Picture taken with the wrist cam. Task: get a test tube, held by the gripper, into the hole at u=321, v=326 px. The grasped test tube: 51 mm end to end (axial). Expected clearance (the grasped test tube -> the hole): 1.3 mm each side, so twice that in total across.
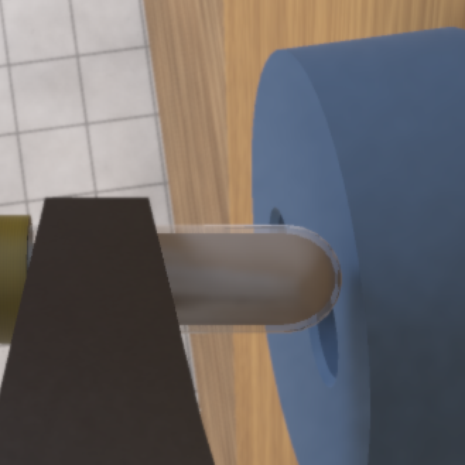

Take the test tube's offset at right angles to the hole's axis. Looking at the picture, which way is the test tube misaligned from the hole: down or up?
Up
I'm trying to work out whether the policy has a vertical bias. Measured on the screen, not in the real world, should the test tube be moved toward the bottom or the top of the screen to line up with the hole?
Bottom
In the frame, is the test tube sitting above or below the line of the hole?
Above
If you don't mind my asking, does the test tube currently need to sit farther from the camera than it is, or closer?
farther
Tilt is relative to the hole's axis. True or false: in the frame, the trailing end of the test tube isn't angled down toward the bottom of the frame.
True
